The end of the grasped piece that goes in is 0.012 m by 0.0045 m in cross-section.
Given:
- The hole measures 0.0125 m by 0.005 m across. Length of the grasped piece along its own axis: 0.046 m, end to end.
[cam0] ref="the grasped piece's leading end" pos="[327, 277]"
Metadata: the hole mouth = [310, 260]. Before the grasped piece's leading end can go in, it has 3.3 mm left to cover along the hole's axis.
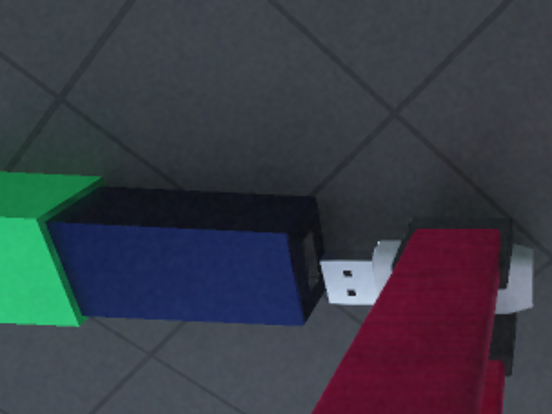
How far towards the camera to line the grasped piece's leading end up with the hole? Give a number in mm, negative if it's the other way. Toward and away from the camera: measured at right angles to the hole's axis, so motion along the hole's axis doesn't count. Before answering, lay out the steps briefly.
Leading end at [327, 277], hole at [310, 260]
Gap along the axis ≈ 3.3 mm
Pushed straight in, it lands at [312, 276]
Its miss has a component of 3.4 px further from the camera
Scale that way ≈ 1.73 px/mm
Offset = 3.4 / 1.73 = 2.0 mm
Answer: 2.0
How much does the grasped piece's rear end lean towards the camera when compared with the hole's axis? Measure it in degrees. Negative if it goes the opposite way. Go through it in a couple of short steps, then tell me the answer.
If it were straight, the grasped piece would be seen about 70° from end-on
It's seen about 69° from end-on
Its rear end leans 70 - 69 = 1° nearer to the camera, so its leading end points further from the camera
Answer: 1
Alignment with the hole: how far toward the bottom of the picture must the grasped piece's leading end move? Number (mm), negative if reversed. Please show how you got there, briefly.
Leading end at [327, 277], hole at [310, 260]
Gap along the axis ≈ 3.3 mm
Pushed straight in, it lands at [312, 276]
Its miss has a component of 15.5 px toward the bottom of the picture
Scale that way ≈ 4.5 px/mm
Offset = 15.5 / 4.5 = 3.4 mm
Answer: -3.4
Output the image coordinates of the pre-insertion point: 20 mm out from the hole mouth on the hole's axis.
[400, 265]
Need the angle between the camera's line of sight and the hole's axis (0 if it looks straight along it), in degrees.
69°
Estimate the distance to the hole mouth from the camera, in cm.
14.8 cm
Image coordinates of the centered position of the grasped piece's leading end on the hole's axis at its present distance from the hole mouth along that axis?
[325, 261]
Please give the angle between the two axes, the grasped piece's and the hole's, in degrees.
3°
